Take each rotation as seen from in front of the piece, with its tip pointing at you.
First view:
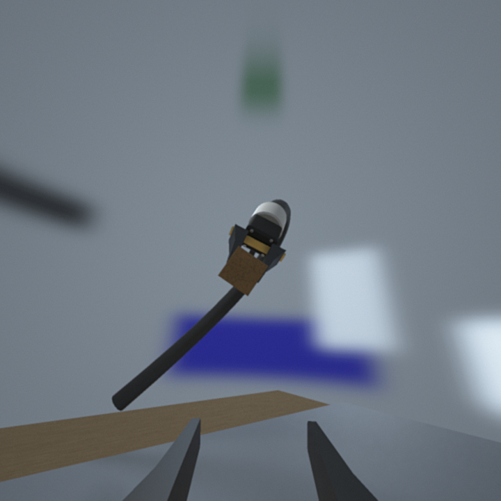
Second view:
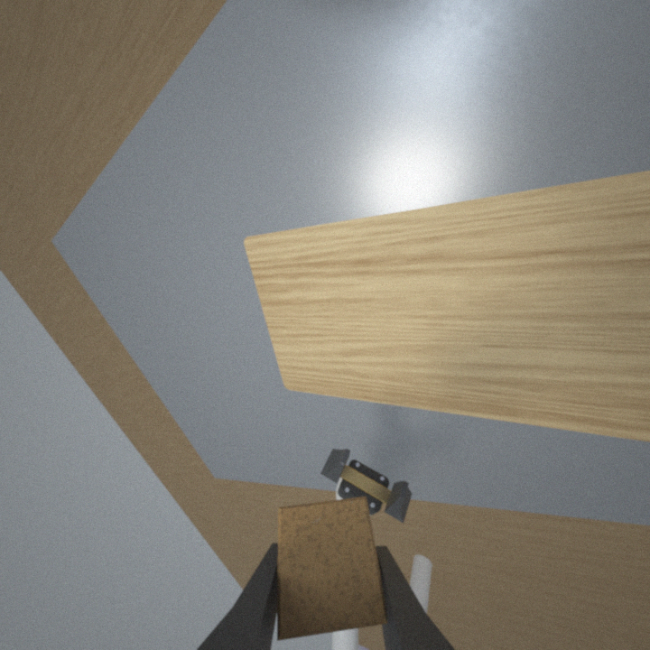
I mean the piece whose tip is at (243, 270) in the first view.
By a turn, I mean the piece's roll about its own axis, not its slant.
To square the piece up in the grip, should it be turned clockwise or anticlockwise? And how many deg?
7° anticlockwise
